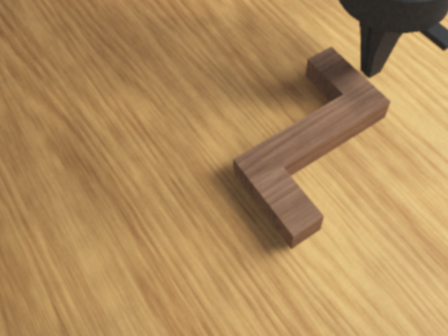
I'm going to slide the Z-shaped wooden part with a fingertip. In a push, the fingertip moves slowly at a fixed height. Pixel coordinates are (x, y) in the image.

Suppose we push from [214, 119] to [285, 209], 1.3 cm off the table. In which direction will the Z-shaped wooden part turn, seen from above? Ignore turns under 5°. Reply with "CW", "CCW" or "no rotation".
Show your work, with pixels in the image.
In the image, it goes mostly down.
The center of mass is at [313, 136].
The push's line passes left of the center of mass.
Pushing down, left of the center of mass, turns it counterclockwise.
Answer: CCW
